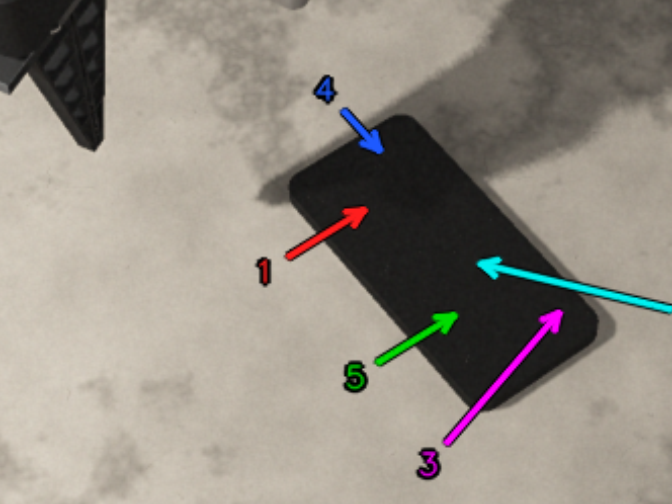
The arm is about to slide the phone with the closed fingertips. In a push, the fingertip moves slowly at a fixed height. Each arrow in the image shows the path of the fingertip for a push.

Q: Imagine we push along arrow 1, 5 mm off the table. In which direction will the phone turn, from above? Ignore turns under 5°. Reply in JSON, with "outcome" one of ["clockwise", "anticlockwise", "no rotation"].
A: {"outcome": "clockwise"}
